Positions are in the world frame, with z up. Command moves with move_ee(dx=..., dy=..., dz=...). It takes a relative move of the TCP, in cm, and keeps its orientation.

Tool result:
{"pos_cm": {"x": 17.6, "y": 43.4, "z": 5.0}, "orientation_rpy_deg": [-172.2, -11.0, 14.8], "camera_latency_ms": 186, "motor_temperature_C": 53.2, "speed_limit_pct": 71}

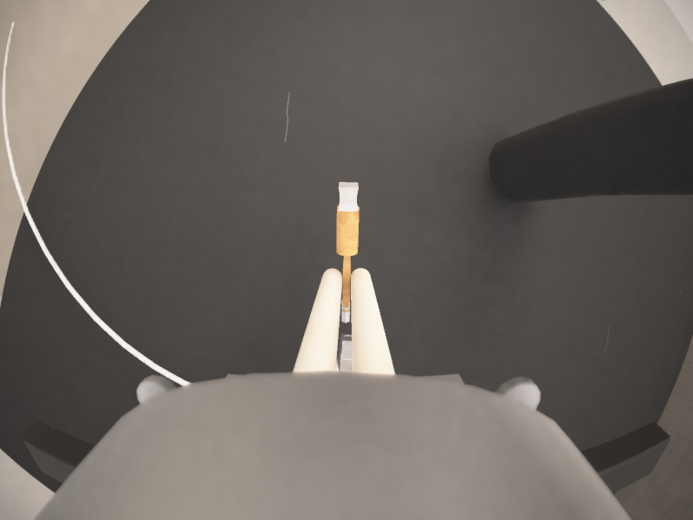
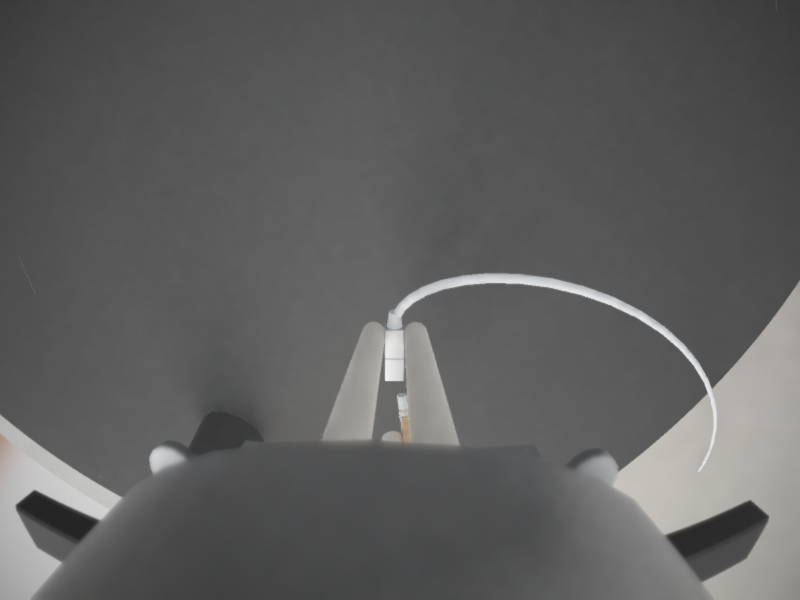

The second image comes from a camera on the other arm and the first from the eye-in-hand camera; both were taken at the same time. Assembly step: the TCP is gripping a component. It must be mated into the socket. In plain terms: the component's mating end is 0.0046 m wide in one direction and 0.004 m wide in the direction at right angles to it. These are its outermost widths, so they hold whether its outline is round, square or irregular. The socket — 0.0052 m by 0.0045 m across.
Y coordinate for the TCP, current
43.4 cm
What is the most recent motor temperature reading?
53.2 C
